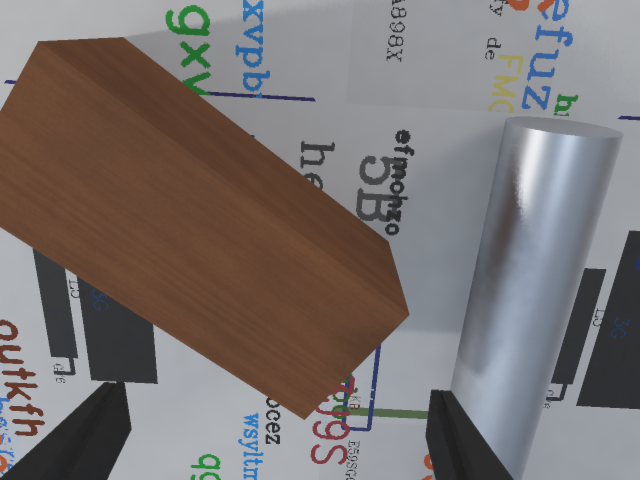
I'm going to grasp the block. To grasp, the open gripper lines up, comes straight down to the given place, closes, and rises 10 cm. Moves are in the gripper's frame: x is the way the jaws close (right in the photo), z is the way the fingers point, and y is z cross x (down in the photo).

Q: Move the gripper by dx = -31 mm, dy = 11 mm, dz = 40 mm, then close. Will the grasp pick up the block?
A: No.

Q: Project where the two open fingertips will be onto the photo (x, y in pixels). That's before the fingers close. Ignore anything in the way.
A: (82, 347) and (308, 353)

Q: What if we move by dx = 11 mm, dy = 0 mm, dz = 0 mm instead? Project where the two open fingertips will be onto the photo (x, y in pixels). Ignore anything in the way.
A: (174, 406) and (473, 413)

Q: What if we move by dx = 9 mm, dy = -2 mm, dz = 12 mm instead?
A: (176, 369) and (453, 376)

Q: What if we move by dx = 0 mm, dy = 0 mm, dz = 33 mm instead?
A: (166, 332) and (408, 338)
